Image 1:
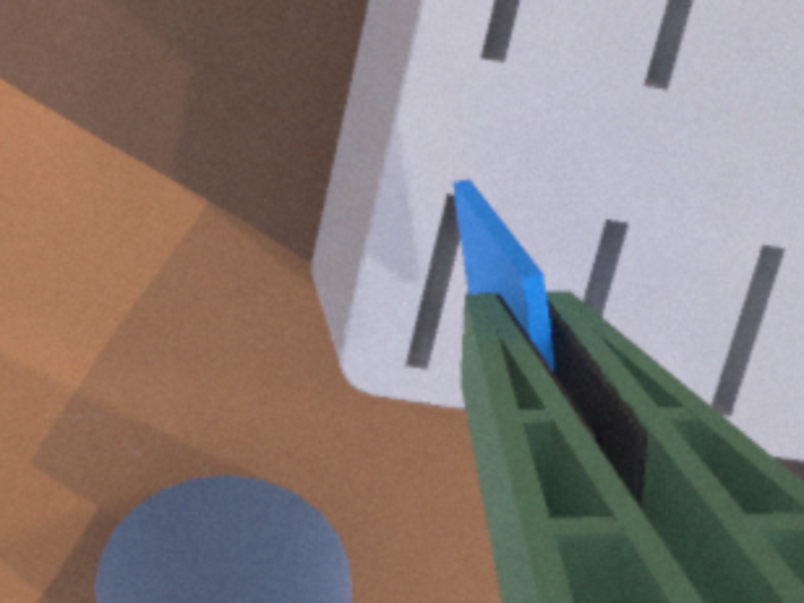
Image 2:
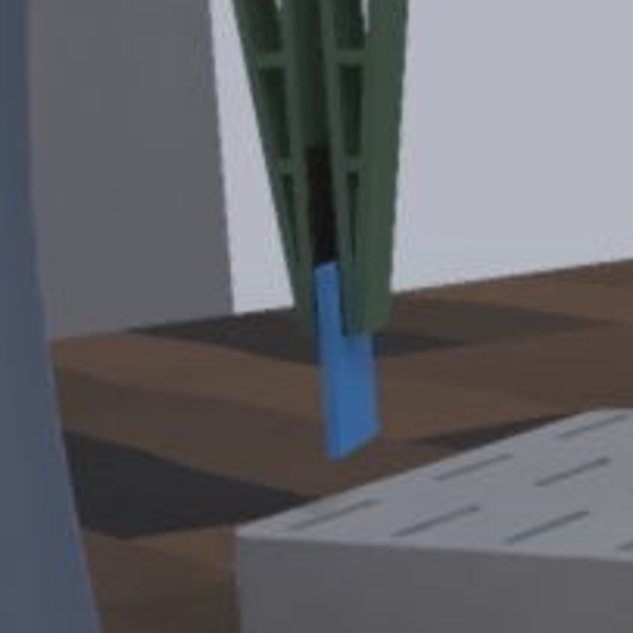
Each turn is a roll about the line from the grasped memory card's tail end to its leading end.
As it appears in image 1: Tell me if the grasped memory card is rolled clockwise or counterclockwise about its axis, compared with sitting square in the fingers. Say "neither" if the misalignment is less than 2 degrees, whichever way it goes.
Counterclockwise
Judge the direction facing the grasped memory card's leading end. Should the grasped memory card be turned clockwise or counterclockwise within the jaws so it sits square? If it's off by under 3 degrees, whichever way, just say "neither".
Counterclockwise
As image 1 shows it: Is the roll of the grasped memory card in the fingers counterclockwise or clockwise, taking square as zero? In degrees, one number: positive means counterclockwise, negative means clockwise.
9.7
